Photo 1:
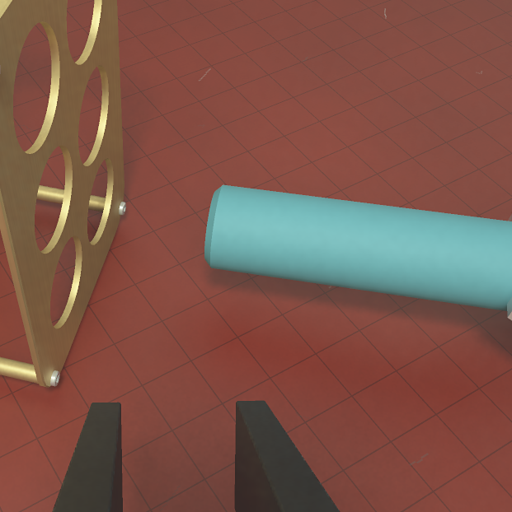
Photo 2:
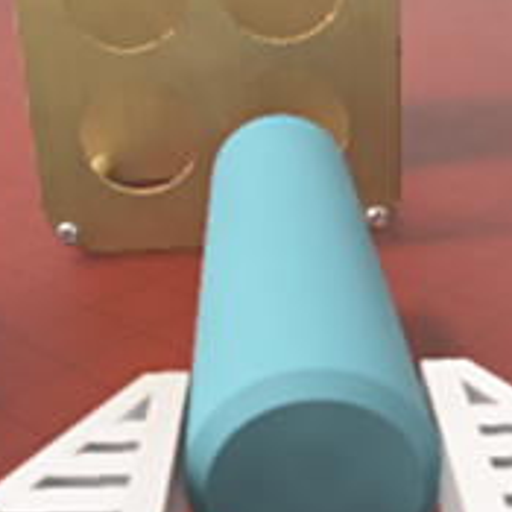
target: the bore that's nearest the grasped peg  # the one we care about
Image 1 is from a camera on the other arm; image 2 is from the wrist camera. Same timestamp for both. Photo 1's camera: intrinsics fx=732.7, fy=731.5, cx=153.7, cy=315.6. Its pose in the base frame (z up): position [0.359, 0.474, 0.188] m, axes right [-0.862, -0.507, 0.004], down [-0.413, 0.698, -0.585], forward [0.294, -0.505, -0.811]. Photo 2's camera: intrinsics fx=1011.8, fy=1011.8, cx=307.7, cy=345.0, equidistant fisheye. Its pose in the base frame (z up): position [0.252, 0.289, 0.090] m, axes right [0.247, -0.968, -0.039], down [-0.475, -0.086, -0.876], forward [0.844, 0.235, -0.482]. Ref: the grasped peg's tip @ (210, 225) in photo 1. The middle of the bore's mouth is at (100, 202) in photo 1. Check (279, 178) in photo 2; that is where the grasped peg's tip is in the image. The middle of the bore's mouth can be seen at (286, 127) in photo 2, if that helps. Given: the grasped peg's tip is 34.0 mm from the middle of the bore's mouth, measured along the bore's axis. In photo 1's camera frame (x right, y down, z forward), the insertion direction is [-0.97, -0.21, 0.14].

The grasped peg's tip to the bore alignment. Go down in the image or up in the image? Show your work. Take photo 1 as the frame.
Tip at (210, 225), bore at (100, 202)
Gap along the axis ≈ 34.0 mm
Pushed straight in, it lands at (99, 204)
Its miss has a component of 2.5 px down in the image
Scale that way ≈ 3.36 px/mm
Offset = 2.5 / 3.36 = 0.7 mm
Final answer: up
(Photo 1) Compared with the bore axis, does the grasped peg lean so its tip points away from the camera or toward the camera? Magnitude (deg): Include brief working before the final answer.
If it were straight, the grasped peg would be seen about 85° from end-on
It's seen about 84° from end-on
Its rear end leans 85 - 84 = 1° toward the camera, so its tip points away from the camera
Final answer: away, 1°
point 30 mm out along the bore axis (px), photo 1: (198, 220)
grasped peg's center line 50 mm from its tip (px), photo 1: (386, 249)
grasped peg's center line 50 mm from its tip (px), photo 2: (291, 283)
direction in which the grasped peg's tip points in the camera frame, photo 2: [-0.06, -0.44, 0.90]
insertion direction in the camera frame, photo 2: [-0.03, -0.48, 0.88]
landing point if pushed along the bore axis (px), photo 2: (279, 125)
